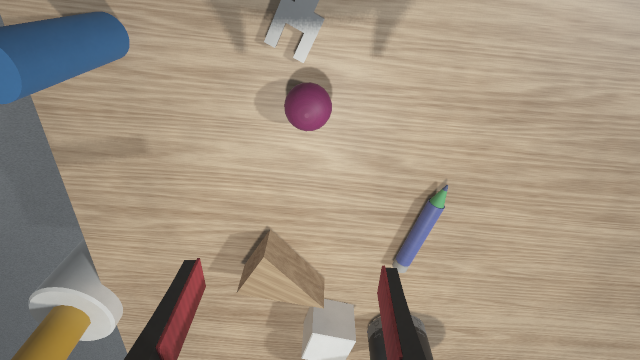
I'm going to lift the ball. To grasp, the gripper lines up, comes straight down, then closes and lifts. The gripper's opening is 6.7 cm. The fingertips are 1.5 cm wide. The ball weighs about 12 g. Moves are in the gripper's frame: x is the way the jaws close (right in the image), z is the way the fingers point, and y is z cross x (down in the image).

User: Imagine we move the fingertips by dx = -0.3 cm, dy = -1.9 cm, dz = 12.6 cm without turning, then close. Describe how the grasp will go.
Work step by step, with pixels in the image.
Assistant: Open fingertips: (254, 110) and (353, 113)
Their height above the table: 3.1 cm
Way in: clear.
The fingers overlap it by 0.3 cm from their tips.
They meet a corner or a slope.
That's too steep for friction to hold.
Answer: It slips out of the fingers as they lift.

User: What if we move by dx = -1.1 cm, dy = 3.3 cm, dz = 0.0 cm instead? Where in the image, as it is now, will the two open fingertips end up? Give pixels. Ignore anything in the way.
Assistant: (190, 325) and (345, 331)

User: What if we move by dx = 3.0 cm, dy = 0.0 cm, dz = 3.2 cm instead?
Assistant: (289, 222) and (434, 227)

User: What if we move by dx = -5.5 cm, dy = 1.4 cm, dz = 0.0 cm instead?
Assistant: (72, 292) and (237, 298)
